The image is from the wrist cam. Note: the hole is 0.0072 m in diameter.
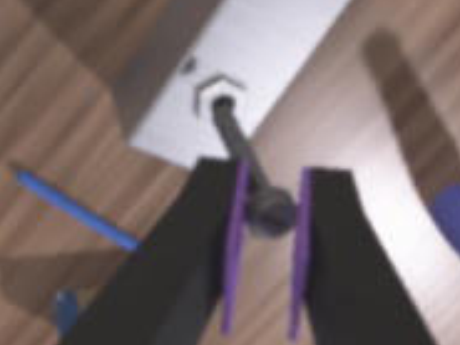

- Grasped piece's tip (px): [222, 115]
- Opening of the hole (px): [223, 105]
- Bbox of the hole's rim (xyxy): [209, 93, 236, 117]
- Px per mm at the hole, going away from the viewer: 3.1
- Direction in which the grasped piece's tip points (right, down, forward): [-0.33, -0.45, 0.83]
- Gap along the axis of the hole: 0.0065 m
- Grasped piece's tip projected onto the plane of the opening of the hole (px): [215, 101]
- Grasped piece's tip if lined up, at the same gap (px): [230, 119]
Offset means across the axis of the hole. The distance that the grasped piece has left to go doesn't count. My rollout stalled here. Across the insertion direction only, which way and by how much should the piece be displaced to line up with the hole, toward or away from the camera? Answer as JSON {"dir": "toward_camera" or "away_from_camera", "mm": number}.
{"dir": "away_from_camera", "mm": 2.2}
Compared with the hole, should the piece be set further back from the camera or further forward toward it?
Further back
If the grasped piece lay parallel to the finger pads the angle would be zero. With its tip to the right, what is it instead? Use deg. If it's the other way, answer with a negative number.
-22
